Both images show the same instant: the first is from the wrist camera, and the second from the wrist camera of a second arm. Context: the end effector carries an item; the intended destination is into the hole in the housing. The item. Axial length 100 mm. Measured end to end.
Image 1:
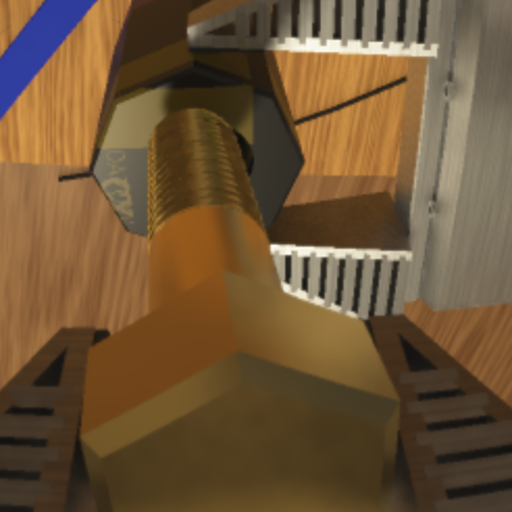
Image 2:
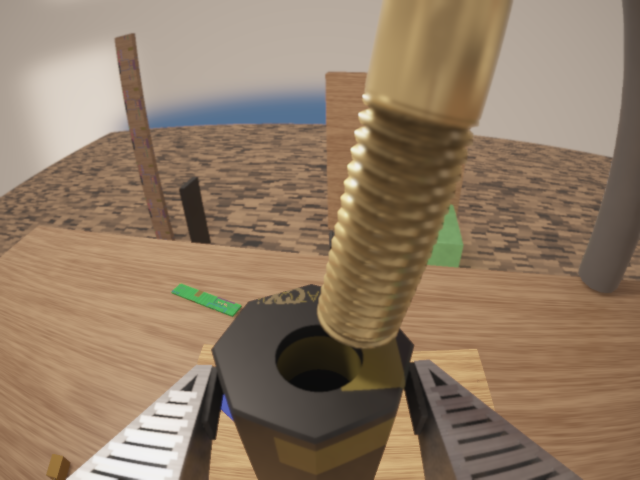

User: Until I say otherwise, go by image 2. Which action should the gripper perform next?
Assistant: Swing the item's back end 9° to the left, pivoting on its leading end. Move the item 8.7 mm to the left and 4.5 mm toward the viewer. Then slide it straight in.
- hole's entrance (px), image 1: (208, 162)
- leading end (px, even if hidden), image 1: (192, 149)
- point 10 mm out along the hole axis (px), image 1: (210, 185)
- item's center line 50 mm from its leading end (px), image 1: (209, 262)
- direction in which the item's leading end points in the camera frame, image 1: [-0.10, -0.25, 0.96]
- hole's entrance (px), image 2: (319, 355)
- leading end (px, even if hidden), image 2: (358, 317)
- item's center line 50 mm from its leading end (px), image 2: (423, 99)
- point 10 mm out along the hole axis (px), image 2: (318, 327)
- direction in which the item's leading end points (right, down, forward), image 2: [-0.16, 0.81, 0.56]
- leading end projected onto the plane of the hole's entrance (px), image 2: (355, 343)
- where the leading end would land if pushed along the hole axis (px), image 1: (191, 129)

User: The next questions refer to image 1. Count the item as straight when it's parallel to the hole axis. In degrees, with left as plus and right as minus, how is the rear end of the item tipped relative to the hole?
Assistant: -3°

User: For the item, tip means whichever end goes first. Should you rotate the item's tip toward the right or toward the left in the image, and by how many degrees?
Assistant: Toward the right, 3°
